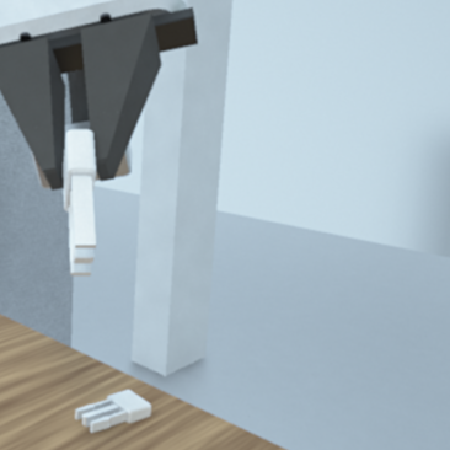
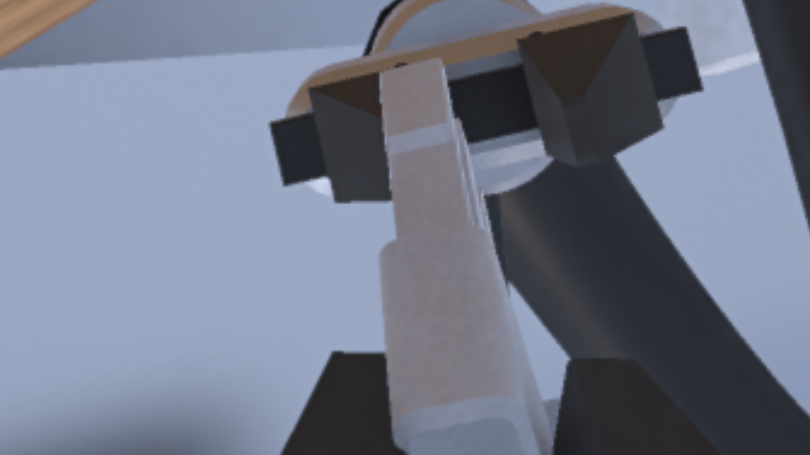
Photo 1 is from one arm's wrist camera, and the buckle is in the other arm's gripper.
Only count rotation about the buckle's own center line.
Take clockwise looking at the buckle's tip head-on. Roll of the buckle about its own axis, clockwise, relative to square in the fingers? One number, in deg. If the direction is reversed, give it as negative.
19
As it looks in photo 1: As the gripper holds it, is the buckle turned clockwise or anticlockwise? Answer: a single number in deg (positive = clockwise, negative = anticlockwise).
19
